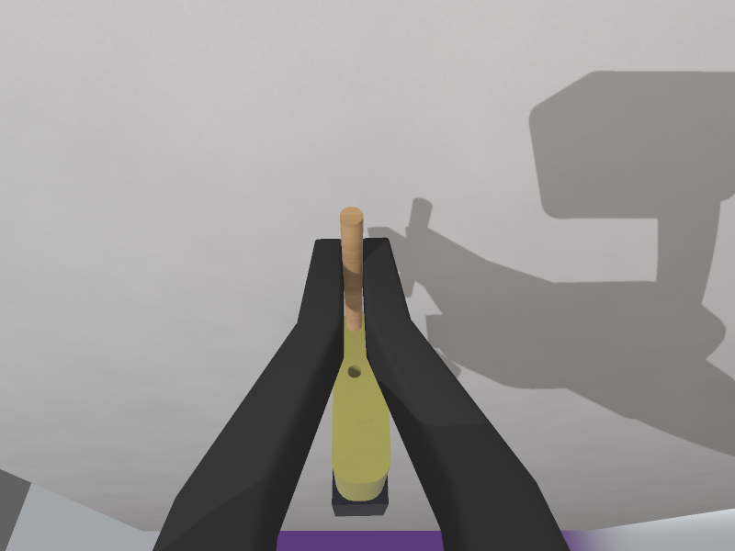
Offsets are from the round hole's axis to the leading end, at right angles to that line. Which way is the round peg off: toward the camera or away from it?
Toward the camera, 0.7 mm.
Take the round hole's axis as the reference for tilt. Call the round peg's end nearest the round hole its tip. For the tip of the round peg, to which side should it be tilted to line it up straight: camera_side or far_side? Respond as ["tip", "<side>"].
["tip", "camera_side"]
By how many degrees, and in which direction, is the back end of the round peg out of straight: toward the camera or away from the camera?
2°, toward the camera
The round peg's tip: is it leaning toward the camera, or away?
away
